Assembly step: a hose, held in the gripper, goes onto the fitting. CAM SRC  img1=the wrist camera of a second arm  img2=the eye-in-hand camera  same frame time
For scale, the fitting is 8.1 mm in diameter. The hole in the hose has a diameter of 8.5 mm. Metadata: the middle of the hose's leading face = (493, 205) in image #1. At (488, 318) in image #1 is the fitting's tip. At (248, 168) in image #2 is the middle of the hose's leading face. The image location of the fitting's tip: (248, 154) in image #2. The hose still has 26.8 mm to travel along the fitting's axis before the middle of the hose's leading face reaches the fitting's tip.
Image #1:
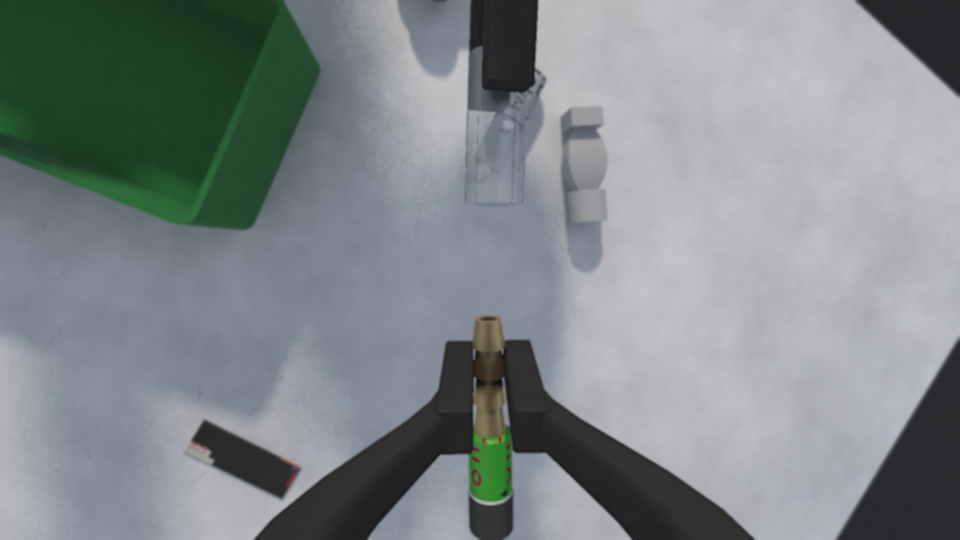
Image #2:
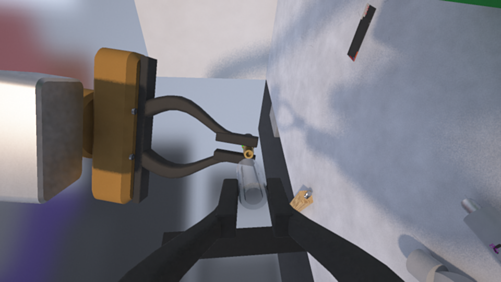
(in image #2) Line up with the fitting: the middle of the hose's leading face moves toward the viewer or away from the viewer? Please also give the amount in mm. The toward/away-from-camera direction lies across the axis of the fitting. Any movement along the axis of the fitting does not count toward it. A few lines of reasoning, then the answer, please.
Image #2: leading end at (248, 168), fitting at (248, 154)
Image #1: leading end at (493, 205), fitting at (488, 318)
Let g be the gap along the axis, d the offset away from image #2's camera, and s the offset to the right in image #2
s ≈ -0.8 mm
In image #2 it looks 8.5 mm out along the axis: 0.26 g + 0.97 d + 0.01 s = 8.5
In image #1 it looks 25.7 mm out along the axis: 0.96 g + 0.06 d + 0.26 s = 25.7
Solving: g = 26.9 mm, d = 1.6 mm
=> Toward, 1.6 mm

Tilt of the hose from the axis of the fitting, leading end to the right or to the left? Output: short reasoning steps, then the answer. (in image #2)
Leading end at (248, 168)
30 mm back along its center line: (253, 193)
If it were straight, that would be at (248, 190)
The difference has a component of 4.3 px to the right
At about 2.16 px/mm, that's 4.3 / 2.16 = 2.0 mm
Its rear end leans asin(2.0 / 30) = 4° that way, so its leading end points to the left
=> Left

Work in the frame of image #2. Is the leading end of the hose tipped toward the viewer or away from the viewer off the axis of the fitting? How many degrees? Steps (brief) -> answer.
Leading end at (248, 168)
30 mm back along its center line: (253, 193)
If it were straight, that would be at (248, 190)
The difference has a component of 3.6 px away from the viewer
At about 2.02 px/mm, that's 3.6 / 2.02 = 1.8 mm
Its rear end leans asin(1.8 / 30) = 3° that way, so its leading end points toward the viewer
=> Toward, 3 deg

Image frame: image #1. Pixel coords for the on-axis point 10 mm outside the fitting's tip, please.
(487, 277)

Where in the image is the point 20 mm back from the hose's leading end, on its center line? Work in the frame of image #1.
(496, 116)

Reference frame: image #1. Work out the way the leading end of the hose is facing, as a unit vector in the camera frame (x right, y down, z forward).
[-0.03, 1.00, 0.07]

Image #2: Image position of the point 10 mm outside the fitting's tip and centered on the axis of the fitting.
(248, 158)

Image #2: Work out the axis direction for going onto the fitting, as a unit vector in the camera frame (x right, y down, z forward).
[-0.03, -0.19, 0.98]

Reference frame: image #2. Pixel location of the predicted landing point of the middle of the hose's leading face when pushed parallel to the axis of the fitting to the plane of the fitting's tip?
(247, 156)

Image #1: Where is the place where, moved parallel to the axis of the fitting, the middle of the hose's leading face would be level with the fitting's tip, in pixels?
(495, 319)
